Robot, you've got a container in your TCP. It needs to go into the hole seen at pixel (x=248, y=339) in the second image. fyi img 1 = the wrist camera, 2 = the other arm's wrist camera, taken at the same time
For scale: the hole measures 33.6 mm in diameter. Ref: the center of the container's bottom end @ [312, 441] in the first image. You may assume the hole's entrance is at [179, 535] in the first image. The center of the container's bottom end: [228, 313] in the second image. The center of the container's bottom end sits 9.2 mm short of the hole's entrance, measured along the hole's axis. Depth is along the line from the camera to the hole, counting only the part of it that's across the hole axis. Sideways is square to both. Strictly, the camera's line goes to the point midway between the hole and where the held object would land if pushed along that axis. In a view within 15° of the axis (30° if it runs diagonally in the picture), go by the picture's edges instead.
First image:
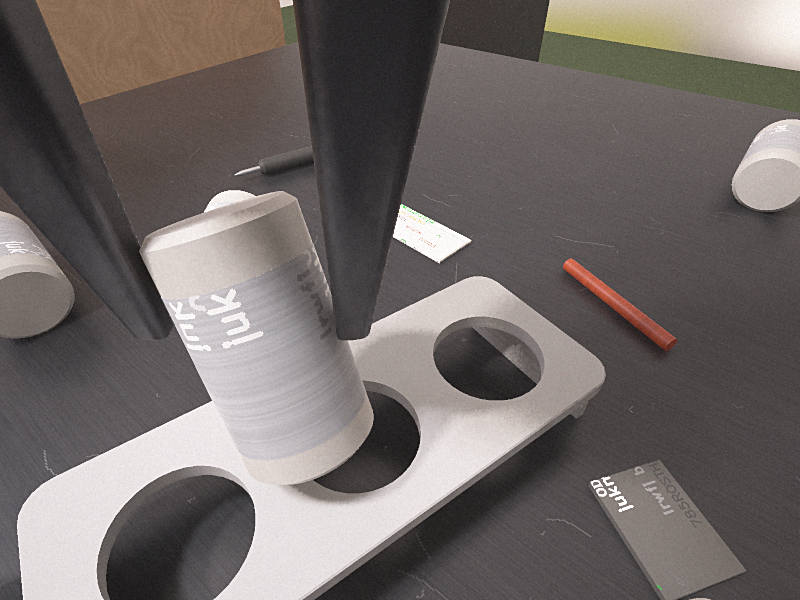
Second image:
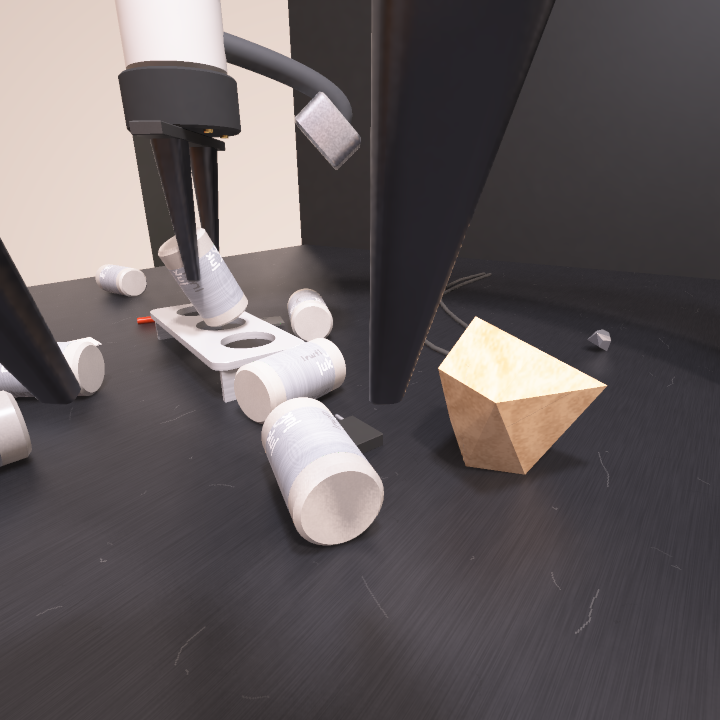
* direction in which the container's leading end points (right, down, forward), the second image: [0.36, 0.74, 0.58]
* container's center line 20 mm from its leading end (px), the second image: [212, 289]
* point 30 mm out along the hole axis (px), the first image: [127, 469]
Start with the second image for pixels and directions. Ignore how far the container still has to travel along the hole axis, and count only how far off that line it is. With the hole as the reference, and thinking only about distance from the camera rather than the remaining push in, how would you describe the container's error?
Further from the camera than the target
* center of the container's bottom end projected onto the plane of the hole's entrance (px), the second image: [229, 327]
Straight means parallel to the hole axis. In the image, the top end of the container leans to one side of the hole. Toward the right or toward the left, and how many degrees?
Toward the left, 24°
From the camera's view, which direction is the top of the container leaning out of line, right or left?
Left
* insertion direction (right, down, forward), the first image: [0.01, 0.74, 0.67]
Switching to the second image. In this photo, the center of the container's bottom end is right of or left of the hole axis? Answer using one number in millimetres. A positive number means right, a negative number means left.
-10.6
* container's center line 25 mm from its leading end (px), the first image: [275, 350]
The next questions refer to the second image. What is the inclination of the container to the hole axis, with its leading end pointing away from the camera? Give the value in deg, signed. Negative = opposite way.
11
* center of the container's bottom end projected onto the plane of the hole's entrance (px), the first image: [317, 460]
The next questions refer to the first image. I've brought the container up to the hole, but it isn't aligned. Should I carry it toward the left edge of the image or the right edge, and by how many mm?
The left edge, 34.0 mm
